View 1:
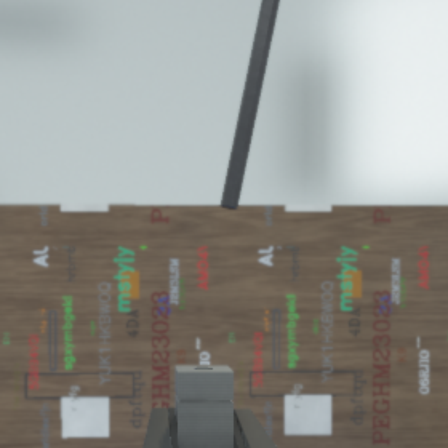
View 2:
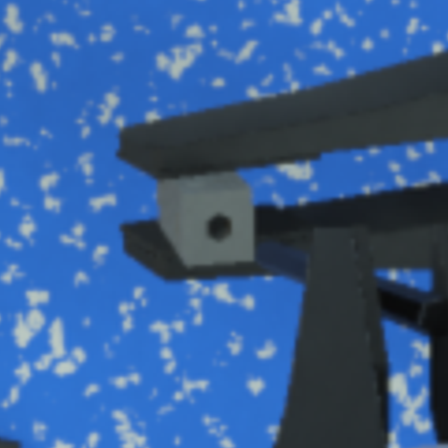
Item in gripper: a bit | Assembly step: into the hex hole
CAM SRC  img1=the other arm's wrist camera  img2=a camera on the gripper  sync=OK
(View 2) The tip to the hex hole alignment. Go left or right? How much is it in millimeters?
0.3 mm right
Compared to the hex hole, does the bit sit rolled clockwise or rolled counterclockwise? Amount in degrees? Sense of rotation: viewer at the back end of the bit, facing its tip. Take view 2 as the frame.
Hard to tell from this view: probably between 25° clockwise and 12° counterclockwise. I'd look again from closer, or from another side.
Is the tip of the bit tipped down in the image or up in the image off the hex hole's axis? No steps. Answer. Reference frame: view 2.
down
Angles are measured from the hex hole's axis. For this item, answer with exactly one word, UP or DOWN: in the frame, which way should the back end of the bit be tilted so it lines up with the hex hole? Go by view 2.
DOWN
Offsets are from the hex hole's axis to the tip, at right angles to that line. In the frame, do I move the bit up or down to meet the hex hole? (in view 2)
down
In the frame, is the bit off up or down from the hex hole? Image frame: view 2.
up
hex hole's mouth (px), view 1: [203, 368]
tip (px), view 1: [228, 208]
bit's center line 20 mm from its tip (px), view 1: [250, 99]
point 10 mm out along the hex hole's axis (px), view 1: [203, 314]
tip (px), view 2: [267, 254]
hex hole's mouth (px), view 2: [219, 227]
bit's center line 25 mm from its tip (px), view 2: [318, 273]
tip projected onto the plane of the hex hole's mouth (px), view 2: [217, 194]
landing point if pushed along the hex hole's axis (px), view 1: [227, 368]
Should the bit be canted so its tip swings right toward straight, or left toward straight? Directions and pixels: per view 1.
Right
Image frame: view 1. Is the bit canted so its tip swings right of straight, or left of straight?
Left
